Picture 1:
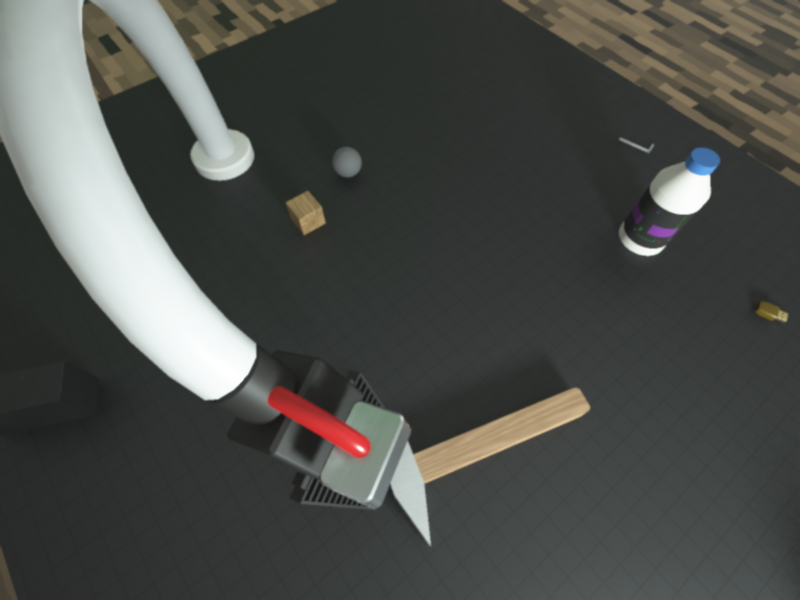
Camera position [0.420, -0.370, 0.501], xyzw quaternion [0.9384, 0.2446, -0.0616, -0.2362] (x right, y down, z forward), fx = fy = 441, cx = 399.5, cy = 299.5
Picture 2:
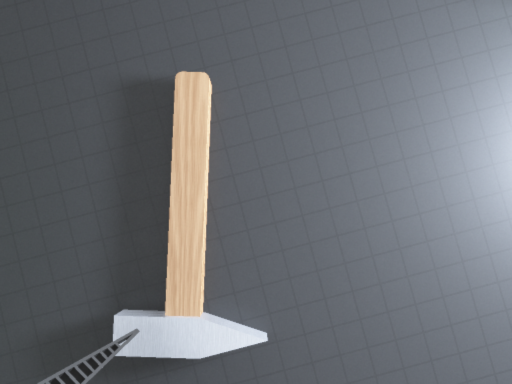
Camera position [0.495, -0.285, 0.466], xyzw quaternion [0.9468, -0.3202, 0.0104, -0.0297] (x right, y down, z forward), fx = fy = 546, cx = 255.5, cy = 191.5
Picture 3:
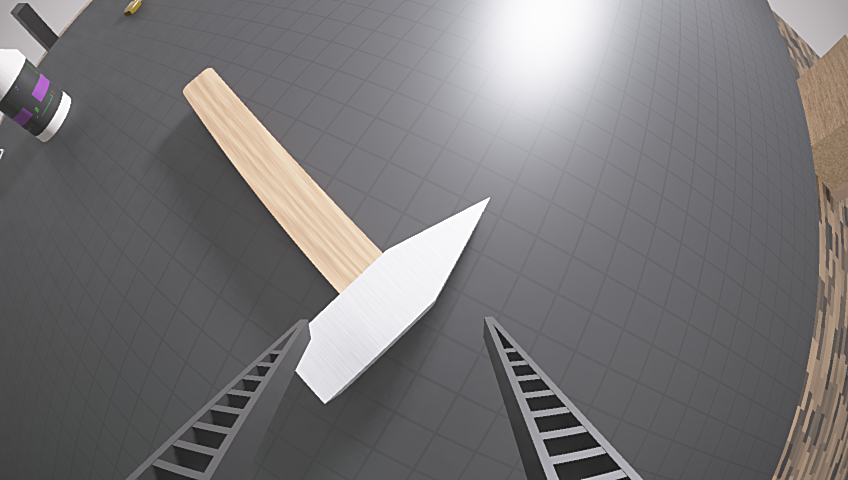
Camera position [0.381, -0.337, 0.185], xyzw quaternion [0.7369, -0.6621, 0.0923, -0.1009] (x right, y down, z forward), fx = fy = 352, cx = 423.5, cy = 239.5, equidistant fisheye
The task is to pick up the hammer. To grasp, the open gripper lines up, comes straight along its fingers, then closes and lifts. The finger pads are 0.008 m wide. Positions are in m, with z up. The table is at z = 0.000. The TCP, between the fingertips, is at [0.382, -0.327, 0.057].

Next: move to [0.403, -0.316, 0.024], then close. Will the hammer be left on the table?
Yes.
